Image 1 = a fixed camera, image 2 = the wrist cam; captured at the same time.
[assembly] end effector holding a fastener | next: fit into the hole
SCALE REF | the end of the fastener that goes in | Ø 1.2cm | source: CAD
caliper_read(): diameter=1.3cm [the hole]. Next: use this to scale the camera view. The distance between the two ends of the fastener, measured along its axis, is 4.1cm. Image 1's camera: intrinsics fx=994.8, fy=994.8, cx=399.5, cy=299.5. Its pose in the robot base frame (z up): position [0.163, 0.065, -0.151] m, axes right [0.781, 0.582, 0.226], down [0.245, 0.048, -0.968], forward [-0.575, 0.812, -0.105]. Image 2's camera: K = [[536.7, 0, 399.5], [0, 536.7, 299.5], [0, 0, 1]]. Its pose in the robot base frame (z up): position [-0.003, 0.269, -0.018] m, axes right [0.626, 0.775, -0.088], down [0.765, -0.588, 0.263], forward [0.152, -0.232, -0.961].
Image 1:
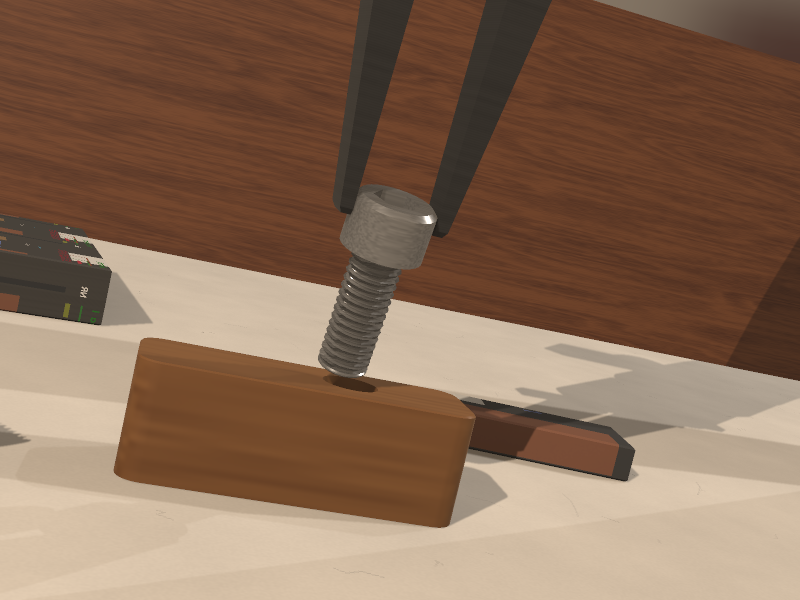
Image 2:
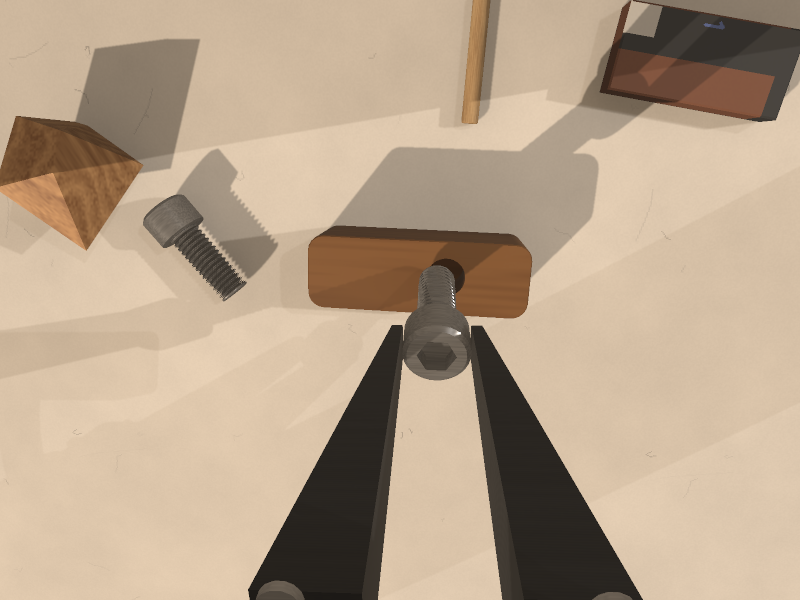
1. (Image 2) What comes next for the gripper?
Tilt the fastener's tail end 17° up in the image, pivoting on its leading end. Move the fastener 3 mm right. Then guide it straight in.
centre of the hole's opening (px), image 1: [350, 383]
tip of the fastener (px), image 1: [341, 365]
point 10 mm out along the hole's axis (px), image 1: [360, 341]
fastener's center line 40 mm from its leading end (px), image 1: [396, 204]
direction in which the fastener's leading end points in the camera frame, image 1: [-0.31, 0.88, 0.37]
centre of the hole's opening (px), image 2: [445, 277]
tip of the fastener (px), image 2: [436, 280]
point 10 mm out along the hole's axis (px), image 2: [445, 284]
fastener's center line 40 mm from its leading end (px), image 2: [436, 354]
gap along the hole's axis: 4 mm
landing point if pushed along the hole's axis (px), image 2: [437, 277]
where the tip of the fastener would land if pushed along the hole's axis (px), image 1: [338, 381]
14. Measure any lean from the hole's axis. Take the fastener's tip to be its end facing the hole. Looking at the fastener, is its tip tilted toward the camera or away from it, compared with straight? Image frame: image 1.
away
